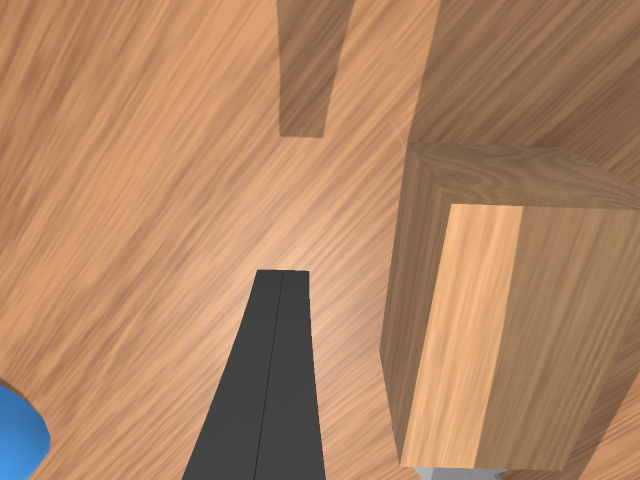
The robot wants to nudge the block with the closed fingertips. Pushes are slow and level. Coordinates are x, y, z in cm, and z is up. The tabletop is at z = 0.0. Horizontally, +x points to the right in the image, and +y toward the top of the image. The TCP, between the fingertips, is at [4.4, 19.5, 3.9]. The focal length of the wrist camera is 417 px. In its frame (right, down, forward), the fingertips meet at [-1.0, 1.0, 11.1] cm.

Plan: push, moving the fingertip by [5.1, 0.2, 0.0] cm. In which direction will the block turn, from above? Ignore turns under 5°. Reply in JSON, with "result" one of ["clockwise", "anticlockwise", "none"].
{"result": "clockwise"}

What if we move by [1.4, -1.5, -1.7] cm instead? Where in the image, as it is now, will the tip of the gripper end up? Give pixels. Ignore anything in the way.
[334, 288]

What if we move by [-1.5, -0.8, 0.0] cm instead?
[230, 304]

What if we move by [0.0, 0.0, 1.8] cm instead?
[277, 320]

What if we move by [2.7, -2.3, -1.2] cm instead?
[375, 318]

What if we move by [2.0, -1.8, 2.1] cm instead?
[361, 386]

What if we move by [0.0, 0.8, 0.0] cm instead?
[282, 251]
